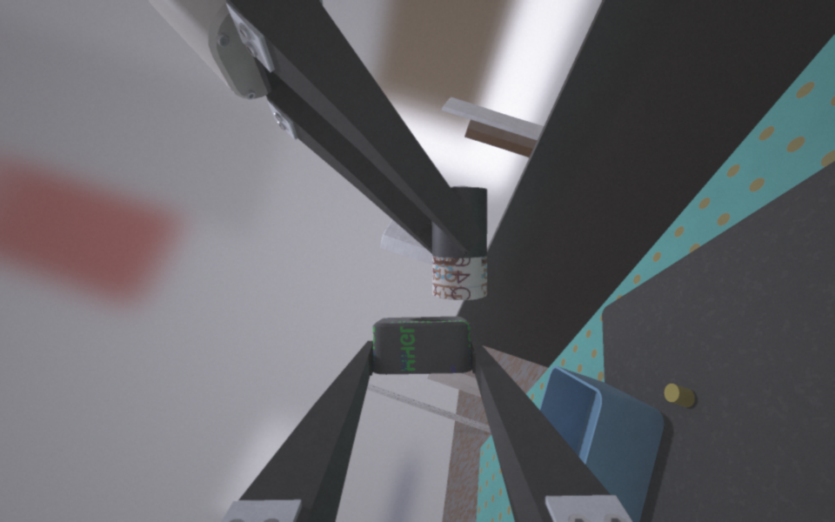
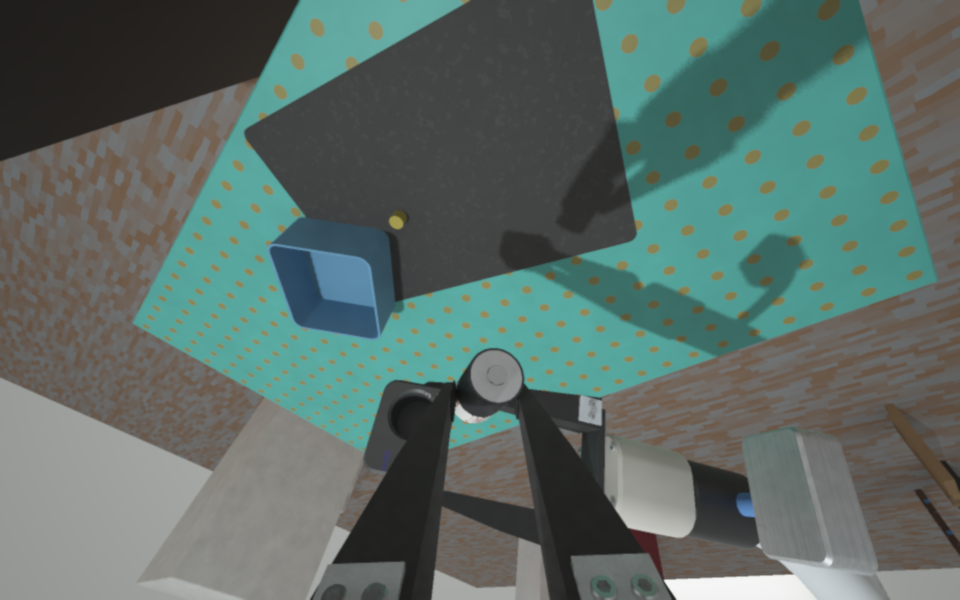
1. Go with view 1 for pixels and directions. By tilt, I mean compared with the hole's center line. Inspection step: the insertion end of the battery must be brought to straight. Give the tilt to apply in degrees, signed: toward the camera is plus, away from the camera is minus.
11.9°
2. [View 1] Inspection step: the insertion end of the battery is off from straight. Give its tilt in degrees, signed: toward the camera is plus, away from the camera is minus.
-11.9°
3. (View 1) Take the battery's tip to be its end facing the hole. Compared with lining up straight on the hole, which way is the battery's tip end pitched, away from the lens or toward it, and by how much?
Away from the lens, 11.9°
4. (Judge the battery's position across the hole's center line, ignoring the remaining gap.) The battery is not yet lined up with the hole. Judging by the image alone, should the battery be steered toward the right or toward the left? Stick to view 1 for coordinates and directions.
Toward the left
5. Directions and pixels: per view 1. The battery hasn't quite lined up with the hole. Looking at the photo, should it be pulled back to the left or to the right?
It should be pulled back to the left.
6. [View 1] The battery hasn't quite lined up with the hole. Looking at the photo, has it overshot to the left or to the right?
It has overshot to the right.
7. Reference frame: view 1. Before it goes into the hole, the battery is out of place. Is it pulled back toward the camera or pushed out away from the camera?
Pulled back
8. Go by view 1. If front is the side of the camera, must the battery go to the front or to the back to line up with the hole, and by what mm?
To the back, 33.0 mm.
